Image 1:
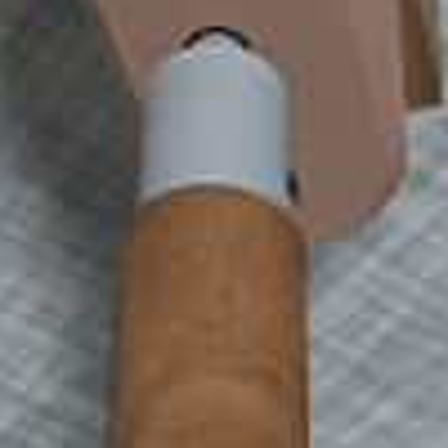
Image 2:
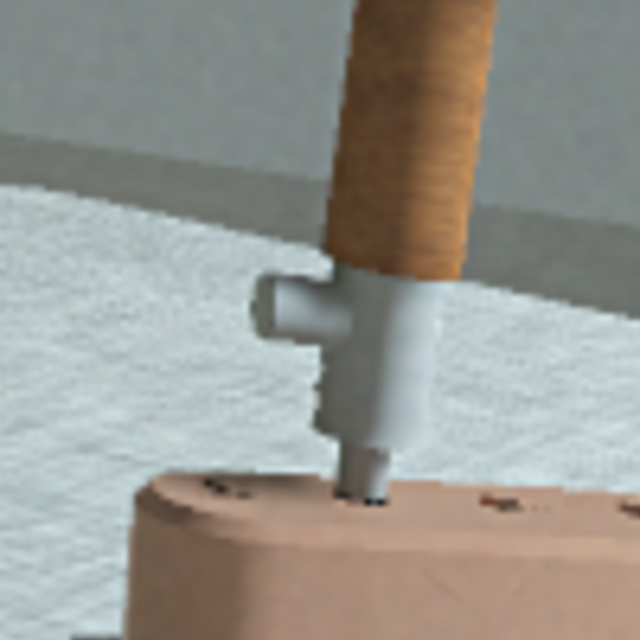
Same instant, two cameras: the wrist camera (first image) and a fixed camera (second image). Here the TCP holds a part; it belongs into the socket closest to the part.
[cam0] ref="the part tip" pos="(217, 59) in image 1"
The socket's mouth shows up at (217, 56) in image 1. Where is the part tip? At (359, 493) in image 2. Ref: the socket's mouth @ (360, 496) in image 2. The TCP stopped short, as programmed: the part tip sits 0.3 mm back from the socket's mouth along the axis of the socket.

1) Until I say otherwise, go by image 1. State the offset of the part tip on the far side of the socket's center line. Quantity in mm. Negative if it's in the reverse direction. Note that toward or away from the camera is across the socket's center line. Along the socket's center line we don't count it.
0

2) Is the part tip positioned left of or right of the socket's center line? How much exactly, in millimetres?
0 mm

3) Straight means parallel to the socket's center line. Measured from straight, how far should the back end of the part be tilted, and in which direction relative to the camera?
3°, away from the camera

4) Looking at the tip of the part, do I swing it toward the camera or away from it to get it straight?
Toward
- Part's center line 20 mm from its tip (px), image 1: (212, 246)
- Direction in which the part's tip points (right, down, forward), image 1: [-0.01, -0.80, 0.59]
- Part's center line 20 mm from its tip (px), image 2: (388, 276)
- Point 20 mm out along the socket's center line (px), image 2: (376, 277)
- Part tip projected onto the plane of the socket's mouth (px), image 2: (359, 496)
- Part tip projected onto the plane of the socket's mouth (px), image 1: (217, 56)

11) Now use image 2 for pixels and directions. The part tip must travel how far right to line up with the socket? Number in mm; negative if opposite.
0
